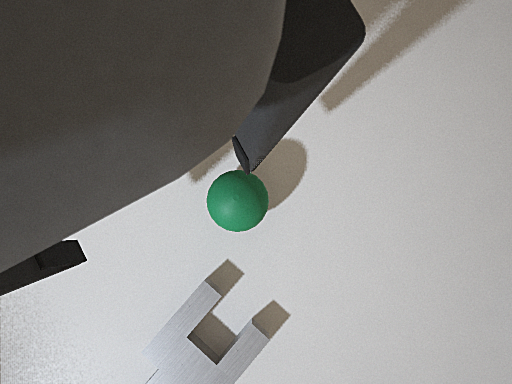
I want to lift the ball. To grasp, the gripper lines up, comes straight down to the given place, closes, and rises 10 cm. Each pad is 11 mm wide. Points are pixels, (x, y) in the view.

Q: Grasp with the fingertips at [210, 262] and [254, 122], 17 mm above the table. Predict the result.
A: It's held firmly, and lifts cleanly.
